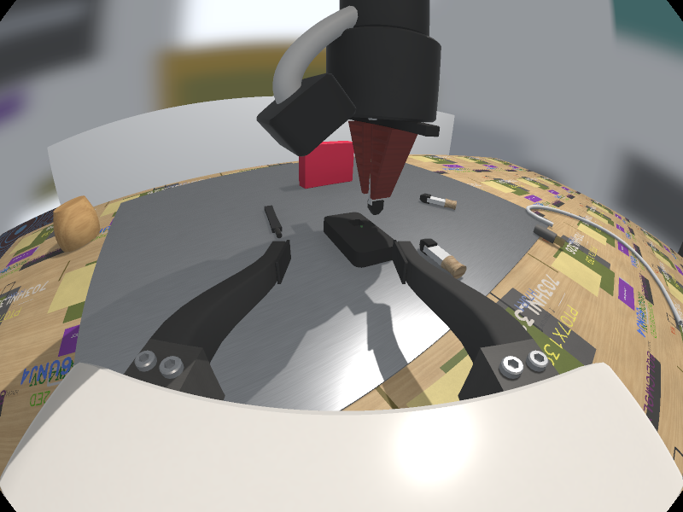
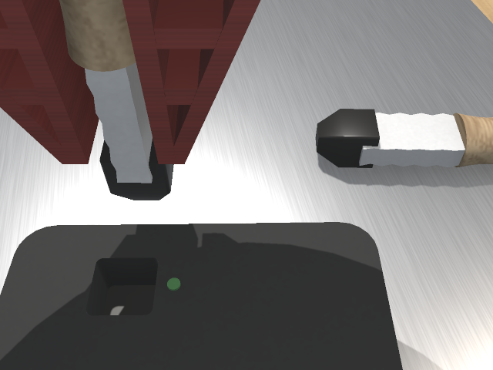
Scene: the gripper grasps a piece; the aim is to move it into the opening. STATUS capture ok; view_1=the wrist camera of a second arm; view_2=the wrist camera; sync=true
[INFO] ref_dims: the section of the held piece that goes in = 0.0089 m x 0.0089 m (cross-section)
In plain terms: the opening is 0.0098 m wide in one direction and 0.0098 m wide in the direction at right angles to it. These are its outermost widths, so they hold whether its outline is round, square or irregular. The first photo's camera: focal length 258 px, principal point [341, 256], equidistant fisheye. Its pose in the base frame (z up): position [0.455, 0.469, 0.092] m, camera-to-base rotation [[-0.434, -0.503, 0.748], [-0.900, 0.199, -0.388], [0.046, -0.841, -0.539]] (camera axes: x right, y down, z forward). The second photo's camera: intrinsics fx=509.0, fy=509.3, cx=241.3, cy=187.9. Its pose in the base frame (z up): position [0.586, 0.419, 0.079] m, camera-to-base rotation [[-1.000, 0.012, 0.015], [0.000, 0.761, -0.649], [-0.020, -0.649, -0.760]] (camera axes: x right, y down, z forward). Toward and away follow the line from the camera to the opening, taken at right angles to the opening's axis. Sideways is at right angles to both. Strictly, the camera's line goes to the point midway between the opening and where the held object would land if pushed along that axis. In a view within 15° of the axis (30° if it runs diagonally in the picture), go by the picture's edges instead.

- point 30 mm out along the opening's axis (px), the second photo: [67, 143]
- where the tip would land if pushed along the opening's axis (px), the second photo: [154, 215]
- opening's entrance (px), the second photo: [123, 285]
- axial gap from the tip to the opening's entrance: 6.7 mm
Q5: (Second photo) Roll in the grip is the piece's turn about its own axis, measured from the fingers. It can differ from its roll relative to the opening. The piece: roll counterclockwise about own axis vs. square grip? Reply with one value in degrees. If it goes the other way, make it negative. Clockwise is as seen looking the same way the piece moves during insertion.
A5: -0.2
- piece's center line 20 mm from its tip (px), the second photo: [125, 93]
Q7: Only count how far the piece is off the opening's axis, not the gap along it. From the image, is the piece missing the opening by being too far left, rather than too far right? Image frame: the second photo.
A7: No
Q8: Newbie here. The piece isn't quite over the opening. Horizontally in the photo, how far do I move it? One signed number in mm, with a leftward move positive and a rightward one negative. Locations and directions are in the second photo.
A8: +7.8 mm
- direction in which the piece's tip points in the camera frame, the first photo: [-0.01, 0.82, 0.57]
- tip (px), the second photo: [148, 189]
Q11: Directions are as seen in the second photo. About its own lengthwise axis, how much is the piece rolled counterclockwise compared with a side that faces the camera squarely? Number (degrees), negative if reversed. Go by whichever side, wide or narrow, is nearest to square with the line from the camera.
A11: -16.9
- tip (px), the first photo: [374, 213]
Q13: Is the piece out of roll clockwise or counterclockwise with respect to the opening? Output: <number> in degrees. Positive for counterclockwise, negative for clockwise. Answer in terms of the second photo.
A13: -0.2
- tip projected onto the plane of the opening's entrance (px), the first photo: [373, 221]
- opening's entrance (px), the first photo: [356, 222]
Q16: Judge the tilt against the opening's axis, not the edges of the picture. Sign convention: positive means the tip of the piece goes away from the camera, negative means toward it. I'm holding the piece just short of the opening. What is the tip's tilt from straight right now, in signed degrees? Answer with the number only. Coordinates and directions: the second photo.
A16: 2.8
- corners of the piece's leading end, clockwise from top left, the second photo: [136, 178], [163, 178], [160, 200], [132, 200]
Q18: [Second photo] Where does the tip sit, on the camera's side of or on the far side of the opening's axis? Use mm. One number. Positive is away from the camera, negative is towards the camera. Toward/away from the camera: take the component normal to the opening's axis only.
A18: 11.2
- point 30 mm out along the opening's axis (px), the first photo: [359, 183]
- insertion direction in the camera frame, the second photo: [0.02, 0.65, 0.76]
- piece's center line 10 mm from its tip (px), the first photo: [375, 201]
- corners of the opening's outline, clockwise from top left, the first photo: [347, 220], [359, 218], [365, 224], [353, 226]
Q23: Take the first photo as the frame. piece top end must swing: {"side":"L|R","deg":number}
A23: {"side":"R","deg":1.5}
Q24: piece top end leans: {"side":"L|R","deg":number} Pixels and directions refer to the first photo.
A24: {"side":"L","deg":1.5}
